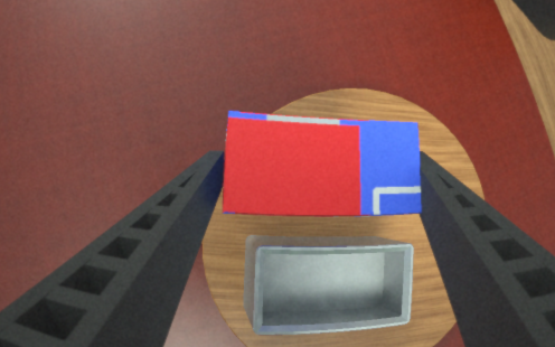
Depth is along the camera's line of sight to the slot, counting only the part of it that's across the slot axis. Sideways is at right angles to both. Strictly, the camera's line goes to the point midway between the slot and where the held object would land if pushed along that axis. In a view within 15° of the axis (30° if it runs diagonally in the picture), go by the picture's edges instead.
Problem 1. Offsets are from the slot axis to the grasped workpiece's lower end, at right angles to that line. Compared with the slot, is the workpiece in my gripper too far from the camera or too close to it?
It's too close to the camera.
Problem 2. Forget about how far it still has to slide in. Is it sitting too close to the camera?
Yes
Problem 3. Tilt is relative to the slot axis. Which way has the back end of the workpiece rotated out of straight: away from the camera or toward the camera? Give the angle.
Toward the camera, 3.5°
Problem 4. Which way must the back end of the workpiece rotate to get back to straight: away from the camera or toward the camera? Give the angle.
Away from the camera, 3.5°
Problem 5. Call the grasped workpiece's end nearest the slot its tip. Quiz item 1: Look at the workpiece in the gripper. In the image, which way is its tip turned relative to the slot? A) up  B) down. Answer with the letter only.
B
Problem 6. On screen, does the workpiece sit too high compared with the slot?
Yes
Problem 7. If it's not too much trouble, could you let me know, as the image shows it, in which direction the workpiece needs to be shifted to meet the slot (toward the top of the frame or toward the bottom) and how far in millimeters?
Toward the bottom of the frame, 29.8 mm
